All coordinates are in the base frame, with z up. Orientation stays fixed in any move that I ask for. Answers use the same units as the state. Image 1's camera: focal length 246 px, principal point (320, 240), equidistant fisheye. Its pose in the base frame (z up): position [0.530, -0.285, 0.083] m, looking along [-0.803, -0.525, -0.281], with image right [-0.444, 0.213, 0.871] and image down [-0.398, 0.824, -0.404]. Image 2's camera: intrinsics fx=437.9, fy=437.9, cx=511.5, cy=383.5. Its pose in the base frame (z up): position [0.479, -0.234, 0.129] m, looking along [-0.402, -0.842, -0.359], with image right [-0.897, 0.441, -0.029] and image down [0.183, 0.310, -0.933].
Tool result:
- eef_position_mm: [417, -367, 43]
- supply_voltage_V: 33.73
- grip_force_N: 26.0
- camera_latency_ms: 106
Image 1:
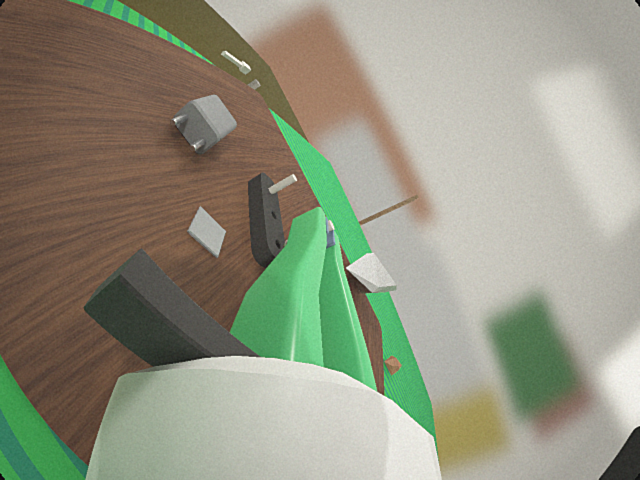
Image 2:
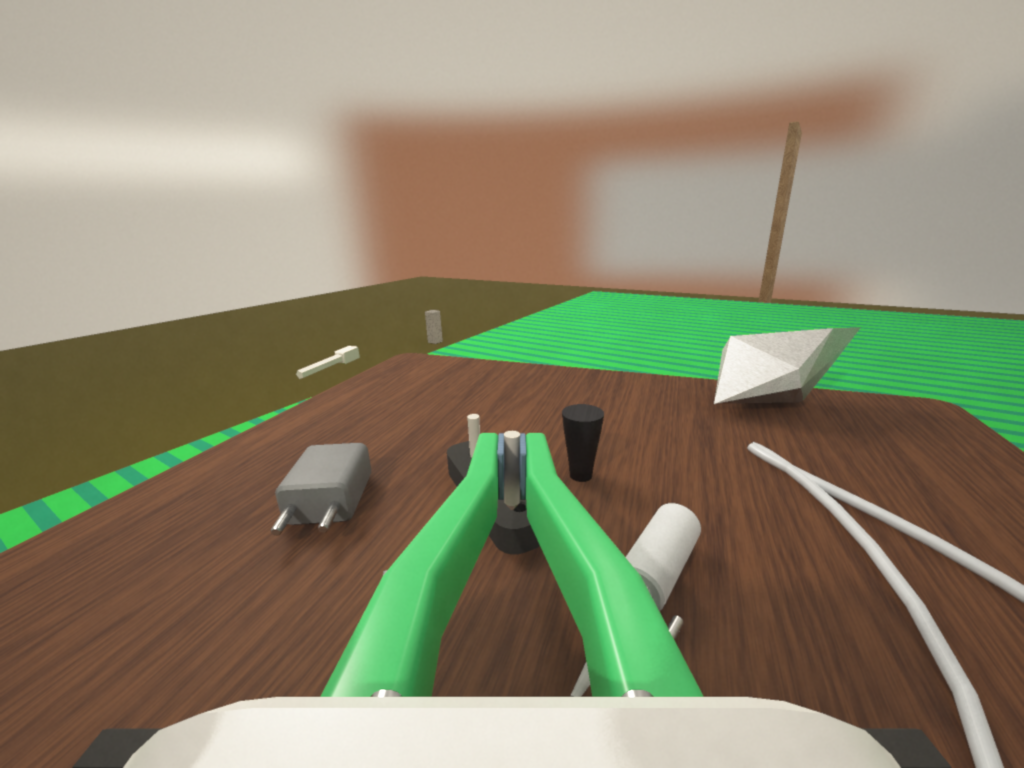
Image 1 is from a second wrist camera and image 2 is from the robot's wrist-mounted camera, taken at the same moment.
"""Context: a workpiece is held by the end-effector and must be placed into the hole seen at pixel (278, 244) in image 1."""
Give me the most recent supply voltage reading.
33.73 V
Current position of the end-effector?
[417, -367, 43]
